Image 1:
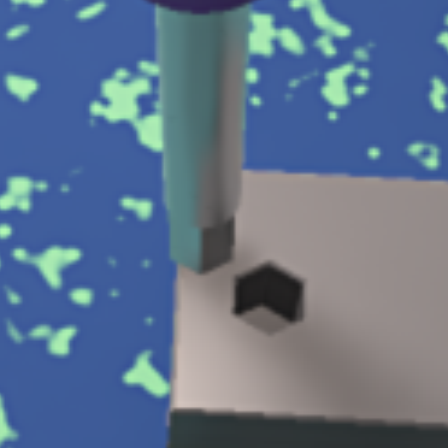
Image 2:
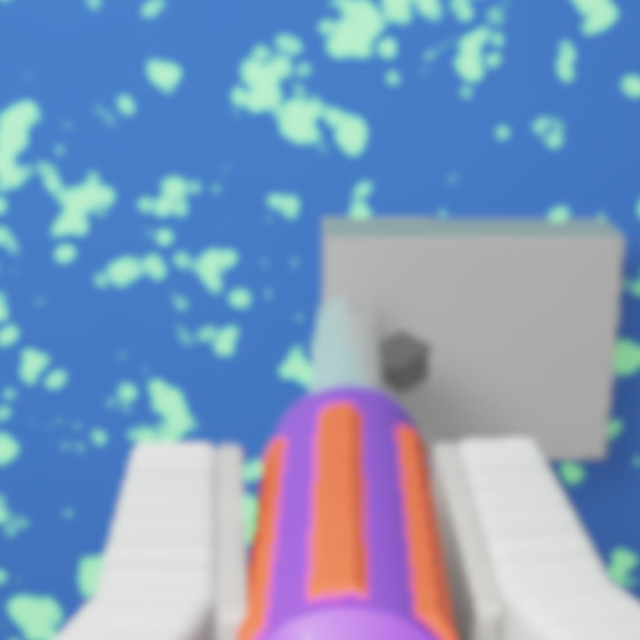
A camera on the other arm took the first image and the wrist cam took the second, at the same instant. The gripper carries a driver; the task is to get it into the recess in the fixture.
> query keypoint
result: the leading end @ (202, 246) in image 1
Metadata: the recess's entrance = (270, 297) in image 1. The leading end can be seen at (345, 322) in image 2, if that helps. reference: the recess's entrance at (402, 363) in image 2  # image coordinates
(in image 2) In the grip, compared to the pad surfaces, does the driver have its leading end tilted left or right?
Right
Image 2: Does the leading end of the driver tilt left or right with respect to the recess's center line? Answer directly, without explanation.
Right
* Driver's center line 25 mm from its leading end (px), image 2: (346, 386)
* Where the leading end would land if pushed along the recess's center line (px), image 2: (345, 321)
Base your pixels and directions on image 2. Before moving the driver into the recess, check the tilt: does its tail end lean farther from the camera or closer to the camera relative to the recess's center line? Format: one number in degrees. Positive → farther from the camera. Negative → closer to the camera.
-1
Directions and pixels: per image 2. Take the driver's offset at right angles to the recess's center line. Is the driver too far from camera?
No
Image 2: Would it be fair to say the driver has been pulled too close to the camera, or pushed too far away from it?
pulled
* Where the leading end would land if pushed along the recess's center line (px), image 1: (202, 248)
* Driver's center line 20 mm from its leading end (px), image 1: (202, 137)
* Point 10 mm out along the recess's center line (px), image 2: (410, 389)
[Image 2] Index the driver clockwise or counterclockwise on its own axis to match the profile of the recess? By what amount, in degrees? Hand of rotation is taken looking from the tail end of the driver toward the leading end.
0°
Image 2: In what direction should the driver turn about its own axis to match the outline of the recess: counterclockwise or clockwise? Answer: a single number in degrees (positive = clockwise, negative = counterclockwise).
0
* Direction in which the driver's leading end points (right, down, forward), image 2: [0.09, -0.17, 0.98]
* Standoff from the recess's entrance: 0.3 mm
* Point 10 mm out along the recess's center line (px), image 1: (280, 250)
